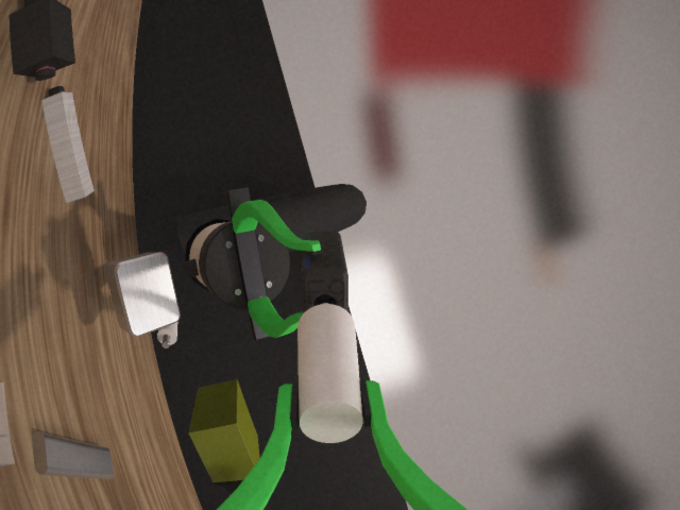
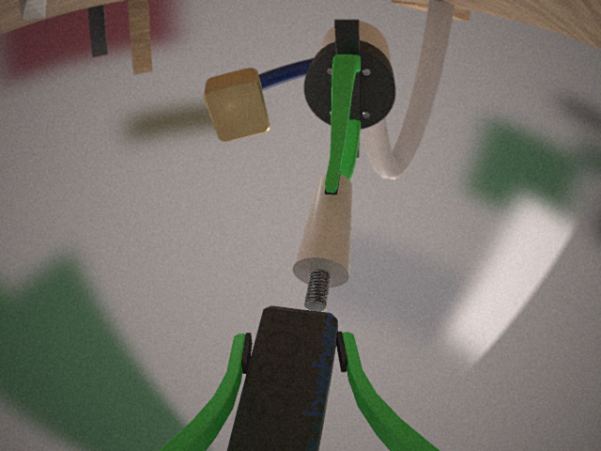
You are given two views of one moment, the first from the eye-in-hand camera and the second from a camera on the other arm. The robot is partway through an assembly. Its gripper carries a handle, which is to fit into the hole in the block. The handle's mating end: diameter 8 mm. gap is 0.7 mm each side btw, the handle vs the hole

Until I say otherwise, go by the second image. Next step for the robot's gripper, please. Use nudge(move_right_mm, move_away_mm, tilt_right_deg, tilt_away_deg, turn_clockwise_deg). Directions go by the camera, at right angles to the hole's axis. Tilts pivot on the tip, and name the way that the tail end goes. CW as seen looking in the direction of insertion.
nudge(-0.1, -0.2, 0, 0, 0)
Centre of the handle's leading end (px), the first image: (325, 311)
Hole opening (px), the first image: (324, 305)
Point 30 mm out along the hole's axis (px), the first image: (326, 346)
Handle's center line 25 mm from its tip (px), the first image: (327, 346)
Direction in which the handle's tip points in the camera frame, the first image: [-0.06, -0.34, 0.94]
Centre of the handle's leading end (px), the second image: (314, 307)
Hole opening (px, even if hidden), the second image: (312, 319)
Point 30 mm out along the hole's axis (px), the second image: (324, 248)
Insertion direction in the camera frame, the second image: [-0.18, 0.76, -0.62]
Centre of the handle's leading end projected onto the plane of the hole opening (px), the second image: (312, 319)
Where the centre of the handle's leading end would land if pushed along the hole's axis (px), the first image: (325, 305)
